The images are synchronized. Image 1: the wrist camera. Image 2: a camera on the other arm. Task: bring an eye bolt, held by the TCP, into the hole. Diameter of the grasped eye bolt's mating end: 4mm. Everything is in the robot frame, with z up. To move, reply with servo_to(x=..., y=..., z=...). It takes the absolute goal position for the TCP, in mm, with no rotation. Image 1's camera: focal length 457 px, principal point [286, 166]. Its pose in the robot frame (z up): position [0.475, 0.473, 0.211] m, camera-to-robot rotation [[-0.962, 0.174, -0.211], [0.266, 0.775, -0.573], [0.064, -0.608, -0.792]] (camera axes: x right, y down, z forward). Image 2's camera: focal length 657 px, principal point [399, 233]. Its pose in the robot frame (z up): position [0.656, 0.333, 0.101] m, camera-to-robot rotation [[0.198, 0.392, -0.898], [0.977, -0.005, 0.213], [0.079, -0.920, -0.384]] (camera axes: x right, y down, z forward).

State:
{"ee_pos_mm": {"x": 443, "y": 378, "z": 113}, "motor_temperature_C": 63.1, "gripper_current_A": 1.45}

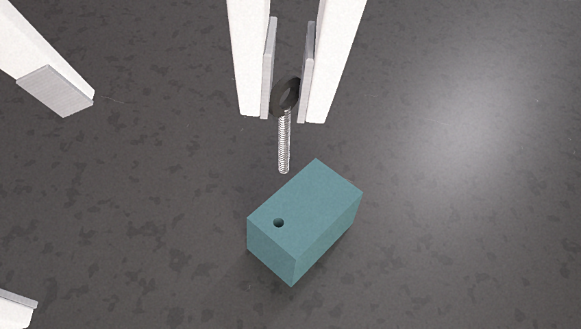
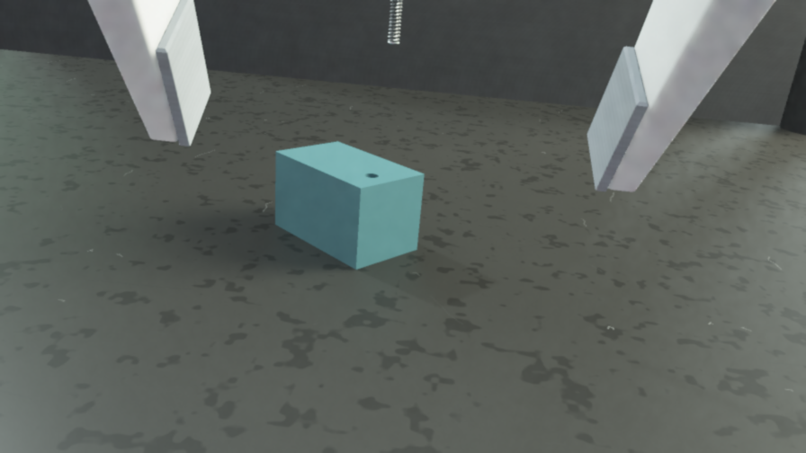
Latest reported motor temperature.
63.1 C
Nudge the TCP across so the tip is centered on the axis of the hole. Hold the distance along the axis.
servo_to(x=441, y=374, z=113)
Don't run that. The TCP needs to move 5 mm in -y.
servo_to(x=443, y=373, z=113)
